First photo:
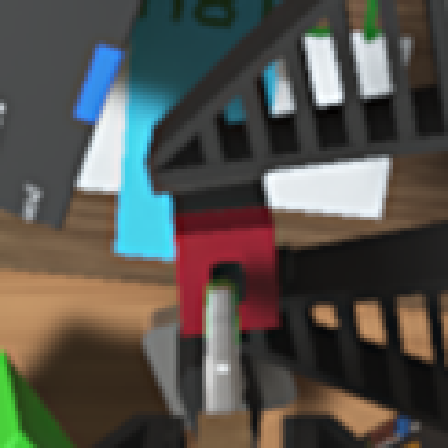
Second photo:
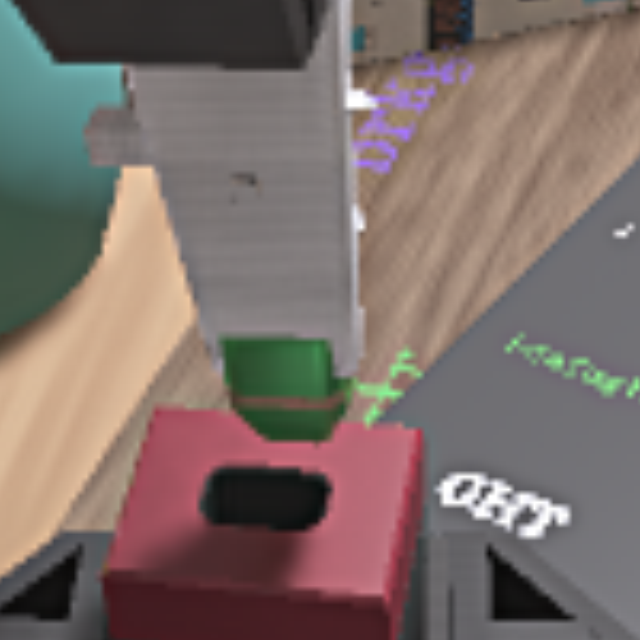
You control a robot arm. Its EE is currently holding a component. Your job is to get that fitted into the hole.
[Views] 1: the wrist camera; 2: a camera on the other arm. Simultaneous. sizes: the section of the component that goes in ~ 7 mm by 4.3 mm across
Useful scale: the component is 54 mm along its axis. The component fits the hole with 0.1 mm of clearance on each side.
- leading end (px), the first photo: (221, 291)
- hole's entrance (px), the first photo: (228, 284)
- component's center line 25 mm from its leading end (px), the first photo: (225, 417)
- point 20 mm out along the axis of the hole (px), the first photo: (240, 367)
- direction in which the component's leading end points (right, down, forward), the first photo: [-0.04, -0.59, 0.80]
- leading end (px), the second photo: (298, 426)
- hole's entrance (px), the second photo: (265, 496)
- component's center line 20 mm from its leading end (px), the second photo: (250, 143)
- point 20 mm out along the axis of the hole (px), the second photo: (239, 242)
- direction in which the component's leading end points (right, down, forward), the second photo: [0.11, 0.79, 0.60]
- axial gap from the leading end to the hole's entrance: 5.0 mm
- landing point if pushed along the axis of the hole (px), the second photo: (303, 485)
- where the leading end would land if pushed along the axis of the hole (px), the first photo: (218, 272)

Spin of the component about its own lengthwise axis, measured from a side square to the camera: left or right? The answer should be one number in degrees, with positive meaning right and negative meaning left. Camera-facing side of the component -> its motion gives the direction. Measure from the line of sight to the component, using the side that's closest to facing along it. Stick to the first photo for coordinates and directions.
-1

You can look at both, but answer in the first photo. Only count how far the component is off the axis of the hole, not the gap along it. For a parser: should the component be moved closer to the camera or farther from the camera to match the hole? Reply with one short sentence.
It should be moved farther from the camera.

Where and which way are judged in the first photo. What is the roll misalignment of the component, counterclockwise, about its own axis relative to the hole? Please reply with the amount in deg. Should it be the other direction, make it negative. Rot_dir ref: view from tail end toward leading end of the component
-1

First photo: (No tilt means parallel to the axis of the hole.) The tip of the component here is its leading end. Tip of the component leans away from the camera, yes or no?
No

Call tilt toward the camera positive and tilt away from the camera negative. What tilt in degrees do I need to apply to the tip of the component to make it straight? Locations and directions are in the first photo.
-5°

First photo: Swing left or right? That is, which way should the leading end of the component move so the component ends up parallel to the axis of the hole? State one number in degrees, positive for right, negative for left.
-4

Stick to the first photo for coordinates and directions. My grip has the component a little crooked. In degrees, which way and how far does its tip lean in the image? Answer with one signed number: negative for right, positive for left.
-4°

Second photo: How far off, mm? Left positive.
-2.3 mm
